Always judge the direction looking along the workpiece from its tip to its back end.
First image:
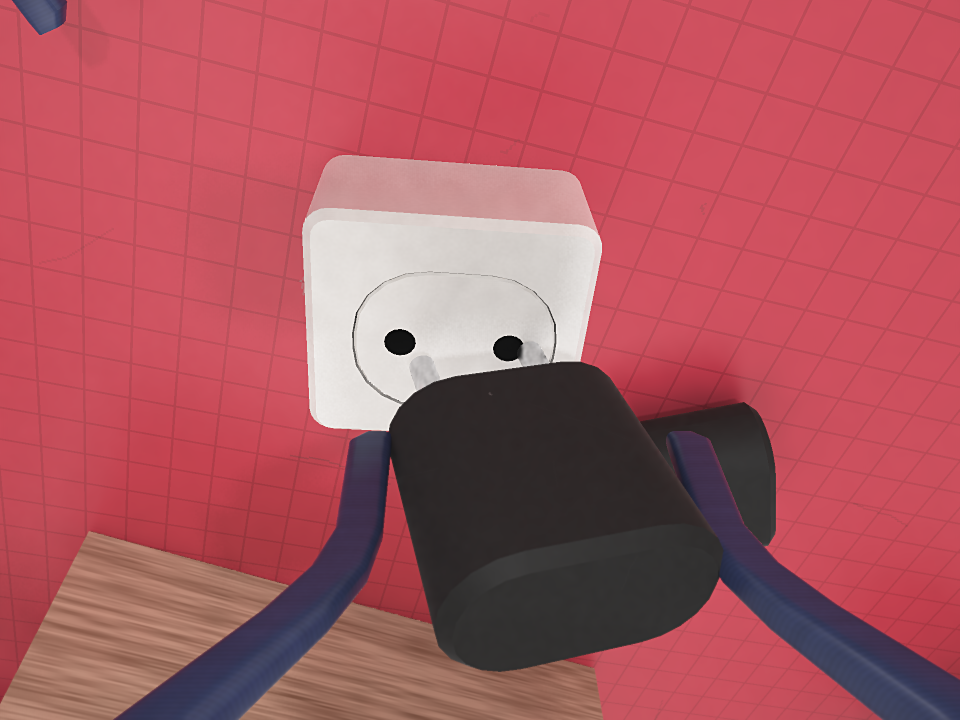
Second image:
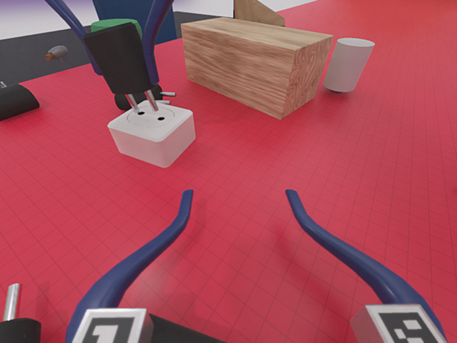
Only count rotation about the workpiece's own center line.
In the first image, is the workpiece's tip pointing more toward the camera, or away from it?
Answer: Away
